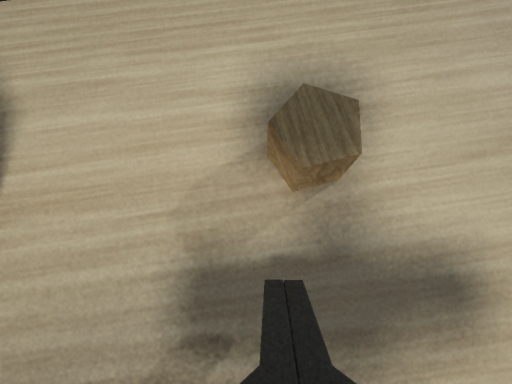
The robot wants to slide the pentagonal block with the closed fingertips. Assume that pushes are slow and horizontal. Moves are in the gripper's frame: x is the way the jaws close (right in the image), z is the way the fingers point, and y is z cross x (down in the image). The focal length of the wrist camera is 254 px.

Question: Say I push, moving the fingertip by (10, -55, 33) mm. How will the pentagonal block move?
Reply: It slides, and turns clockwise by about 10° (seen from above).
